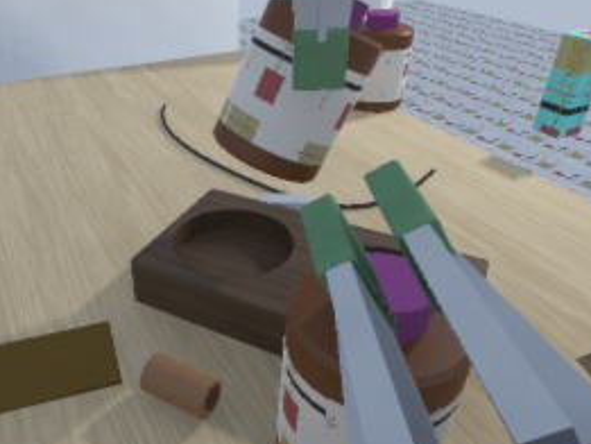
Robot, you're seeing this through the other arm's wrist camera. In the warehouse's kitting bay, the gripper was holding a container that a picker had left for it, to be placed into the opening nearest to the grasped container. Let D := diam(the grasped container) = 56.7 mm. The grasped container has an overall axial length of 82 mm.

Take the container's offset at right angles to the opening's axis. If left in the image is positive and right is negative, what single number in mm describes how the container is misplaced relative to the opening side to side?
-14 mm
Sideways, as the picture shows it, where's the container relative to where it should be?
Too far right
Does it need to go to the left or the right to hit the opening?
left
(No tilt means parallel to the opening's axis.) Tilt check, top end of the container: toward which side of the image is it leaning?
Right
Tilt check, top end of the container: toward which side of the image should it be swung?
Left
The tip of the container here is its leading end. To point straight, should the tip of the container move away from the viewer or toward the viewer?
away
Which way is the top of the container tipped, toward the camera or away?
away
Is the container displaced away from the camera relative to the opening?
Yes
